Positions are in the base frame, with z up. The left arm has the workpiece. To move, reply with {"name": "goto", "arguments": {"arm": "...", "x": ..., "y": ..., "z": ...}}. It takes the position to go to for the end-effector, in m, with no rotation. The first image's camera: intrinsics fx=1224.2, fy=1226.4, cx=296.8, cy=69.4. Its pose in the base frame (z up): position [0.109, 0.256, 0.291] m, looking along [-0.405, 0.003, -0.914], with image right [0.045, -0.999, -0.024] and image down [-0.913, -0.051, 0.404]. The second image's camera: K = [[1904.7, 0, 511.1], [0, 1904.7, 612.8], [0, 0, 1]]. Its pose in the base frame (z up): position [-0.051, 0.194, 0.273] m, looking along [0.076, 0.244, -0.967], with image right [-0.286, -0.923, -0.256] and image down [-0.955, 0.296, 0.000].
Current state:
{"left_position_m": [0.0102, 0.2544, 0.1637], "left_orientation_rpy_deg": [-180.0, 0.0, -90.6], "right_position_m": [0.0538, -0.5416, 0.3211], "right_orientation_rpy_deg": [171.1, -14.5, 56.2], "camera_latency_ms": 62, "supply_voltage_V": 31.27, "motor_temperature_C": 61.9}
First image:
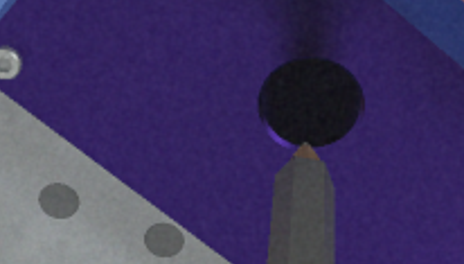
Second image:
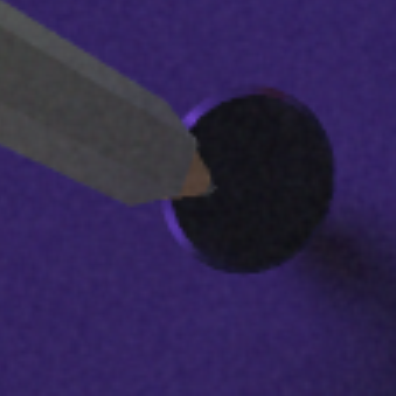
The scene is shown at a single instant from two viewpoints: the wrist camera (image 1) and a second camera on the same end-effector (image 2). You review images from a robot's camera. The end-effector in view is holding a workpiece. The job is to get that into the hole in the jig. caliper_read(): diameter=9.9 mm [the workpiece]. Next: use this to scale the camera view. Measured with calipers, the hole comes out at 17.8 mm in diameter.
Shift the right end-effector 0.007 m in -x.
{"name": "goto", "arguments": {"arm": "right", "x": 0.0468, "y": -0.5416, "z": 0.3211}}
